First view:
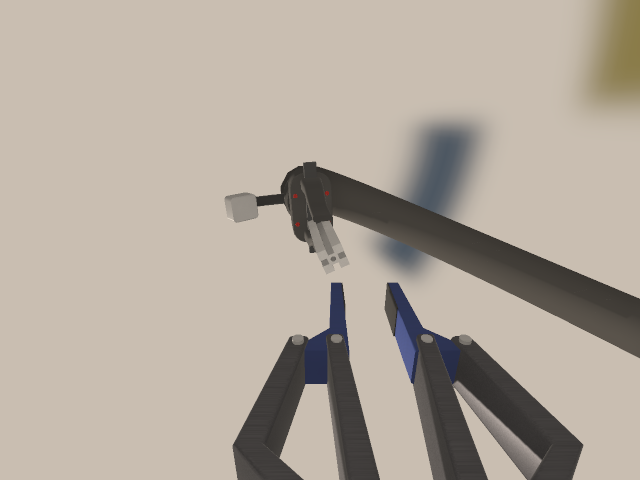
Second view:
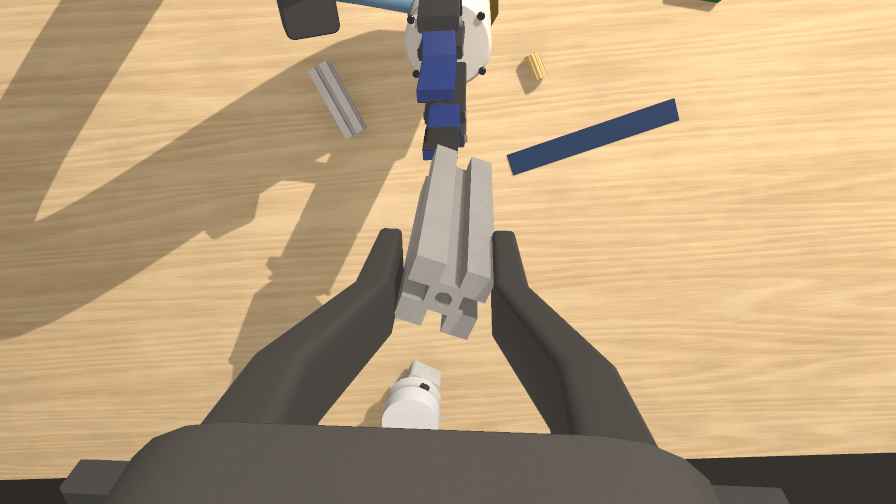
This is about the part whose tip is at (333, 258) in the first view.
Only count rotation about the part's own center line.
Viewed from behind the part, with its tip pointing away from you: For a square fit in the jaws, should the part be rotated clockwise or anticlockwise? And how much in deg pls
Anticlockwise, 20 degrees
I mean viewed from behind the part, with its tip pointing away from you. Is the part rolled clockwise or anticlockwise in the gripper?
Clockwise
